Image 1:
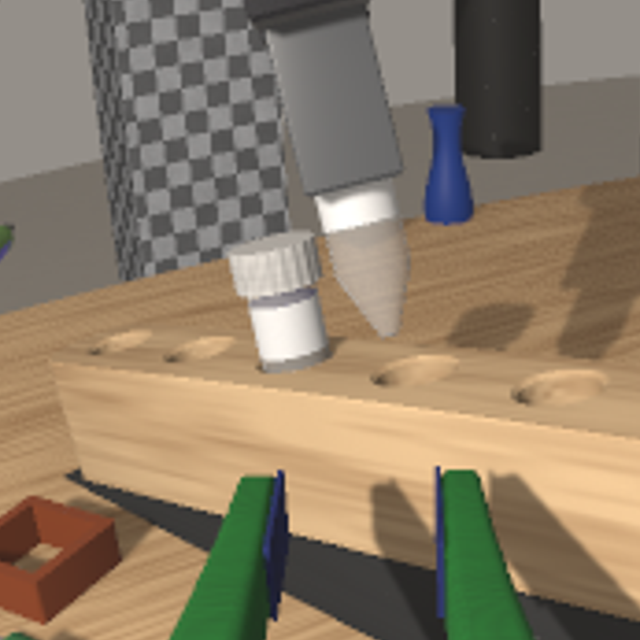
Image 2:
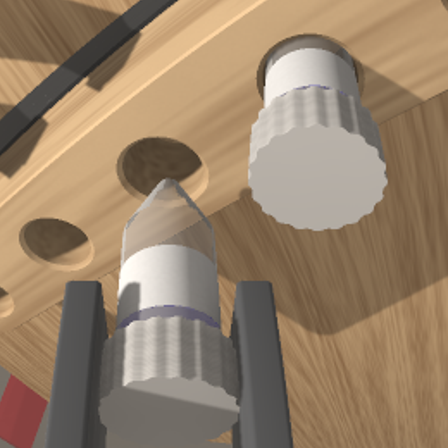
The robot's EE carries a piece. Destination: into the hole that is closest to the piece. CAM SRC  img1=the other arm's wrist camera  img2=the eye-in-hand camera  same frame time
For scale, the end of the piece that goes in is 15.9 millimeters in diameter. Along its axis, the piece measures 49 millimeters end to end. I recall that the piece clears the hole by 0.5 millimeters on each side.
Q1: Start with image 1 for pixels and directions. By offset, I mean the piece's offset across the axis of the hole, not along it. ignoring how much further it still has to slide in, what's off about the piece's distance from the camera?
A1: it's too far
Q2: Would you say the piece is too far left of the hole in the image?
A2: Yes
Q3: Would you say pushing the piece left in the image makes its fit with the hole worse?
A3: Yes
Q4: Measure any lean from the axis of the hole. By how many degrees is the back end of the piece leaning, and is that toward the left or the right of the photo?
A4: 3°, toward the left.
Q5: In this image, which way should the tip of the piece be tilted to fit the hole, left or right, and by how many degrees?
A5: Left, 3 degrees
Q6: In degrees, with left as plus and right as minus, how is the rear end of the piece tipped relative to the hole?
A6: +3°
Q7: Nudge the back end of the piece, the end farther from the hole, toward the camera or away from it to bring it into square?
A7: Toward the camera
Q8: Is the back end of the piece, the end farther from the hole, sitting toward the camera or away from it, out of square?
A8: Away from it
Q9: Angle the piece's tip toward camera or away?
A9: away
